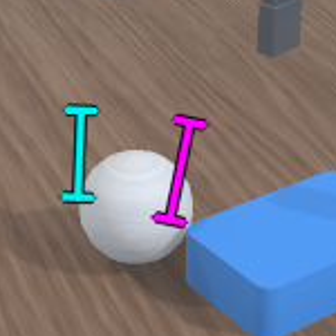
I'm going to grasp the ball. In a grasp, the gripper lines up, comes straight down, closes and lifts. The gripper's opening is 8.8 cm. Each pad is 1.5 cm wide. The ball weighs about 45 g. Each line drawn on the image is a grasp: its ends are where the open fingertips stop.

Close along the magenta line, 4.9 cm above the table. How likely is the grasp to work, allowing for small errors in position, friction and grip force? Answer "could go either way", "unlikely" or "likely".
unlikely
